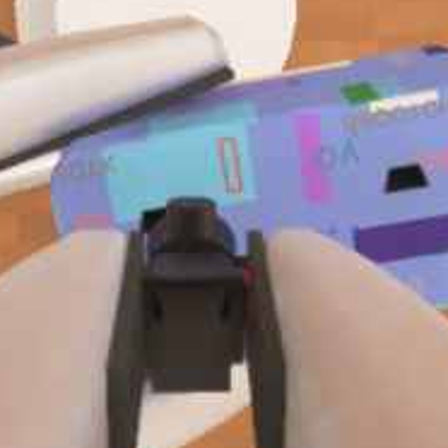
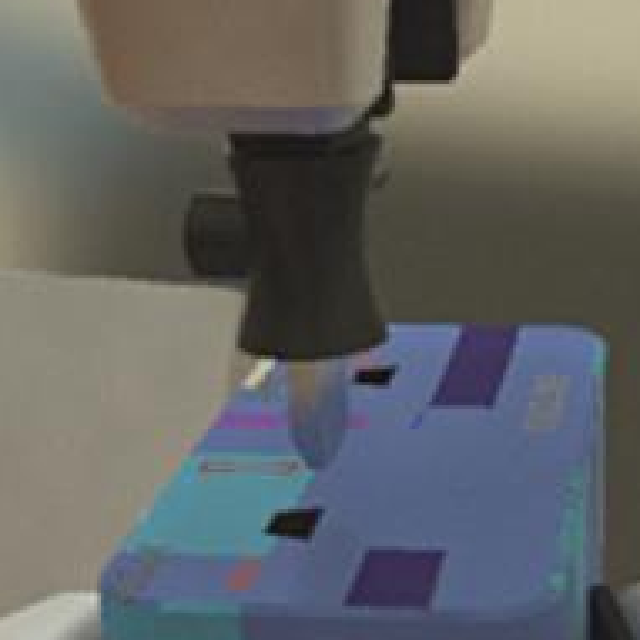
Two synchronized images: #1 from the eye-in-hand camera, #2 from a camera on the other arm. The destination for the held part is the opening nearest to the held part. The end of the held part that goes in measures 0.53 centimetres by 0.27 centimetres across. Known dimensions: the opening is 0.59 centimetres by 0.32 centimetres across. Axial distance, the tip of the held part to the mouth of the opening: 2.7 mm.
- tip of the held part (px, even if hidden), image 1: (191, 229)
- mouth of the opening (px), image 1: (159, 220)
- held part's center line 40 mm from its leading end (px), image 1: (191, 332)
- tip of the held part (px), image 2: (320, 465)
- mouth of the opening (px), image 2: (293, 523)
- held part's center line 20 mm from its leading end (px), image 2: (303, 176)
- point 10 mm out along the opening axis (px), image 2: (284, 384)
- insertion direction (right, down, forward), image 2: [0.04, 0.89, 0.46]
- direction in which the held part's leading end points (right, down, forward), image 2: [0.04, 0.89, 0.45]
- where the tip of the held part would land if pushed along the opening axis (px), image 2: (322, 501)
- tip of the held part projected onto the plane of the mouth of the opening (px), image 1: (191, 223)
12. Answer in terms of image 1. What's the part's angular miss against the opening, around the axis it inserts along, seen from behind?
10 degrees clockwise
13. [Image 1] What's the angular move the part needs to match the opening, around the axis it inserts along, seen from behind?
10 degrees counterclockwise
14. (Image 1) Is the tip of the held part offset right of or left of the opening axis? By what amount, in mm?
right, 4.4 mm
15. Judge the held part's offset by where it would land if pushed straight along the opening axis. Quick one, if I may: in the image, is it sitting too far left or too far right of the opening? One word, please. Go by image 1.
right
